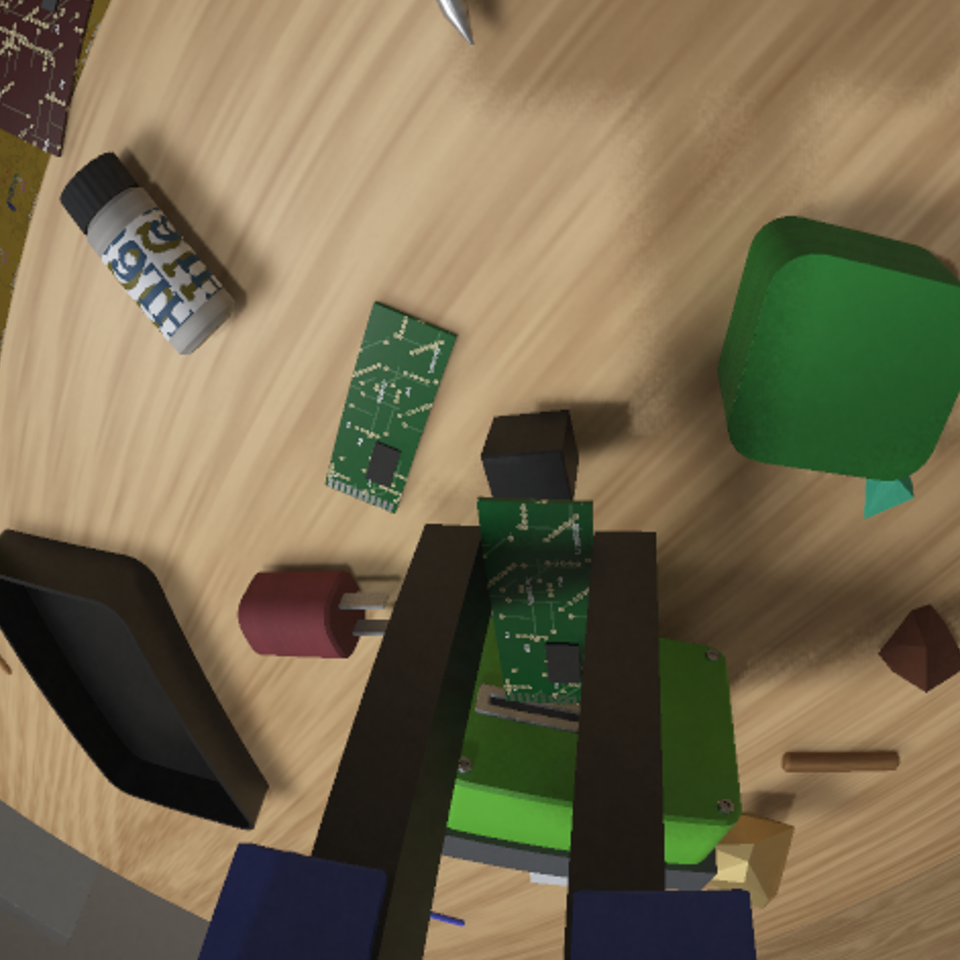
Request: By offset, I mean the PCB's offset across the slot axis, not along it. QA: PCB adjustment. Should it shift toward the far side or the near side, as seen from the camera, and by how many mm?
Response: Far side, 3.7 mm

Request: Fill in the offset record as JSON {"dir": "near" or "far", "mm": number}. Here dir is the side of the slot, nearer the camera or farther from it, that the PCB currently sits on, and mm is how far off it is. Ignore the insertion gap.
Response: {"dir": "near", "mm": 3.7}

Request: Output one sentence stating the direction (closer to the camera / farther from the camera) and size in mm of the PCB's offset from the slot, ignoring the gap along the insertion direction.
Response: The PCB is 3.7 mm closer to the camera.

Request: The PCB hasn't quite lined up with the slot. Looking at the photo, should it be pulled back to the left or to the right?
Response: It should be pulled back to the left.

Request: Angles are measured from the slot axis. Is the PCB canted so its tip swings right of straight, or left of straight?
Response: Right
